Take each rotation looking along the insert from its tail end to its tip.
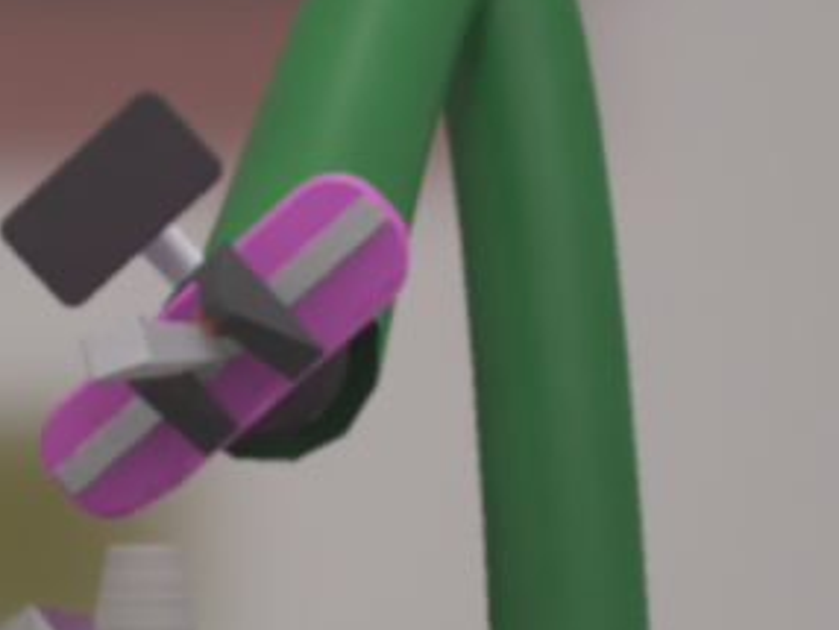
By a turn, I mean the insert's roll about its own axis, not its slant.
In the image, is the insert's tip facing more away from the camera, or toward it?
toward
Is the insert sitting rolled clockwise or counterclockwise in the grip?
counterclockwise
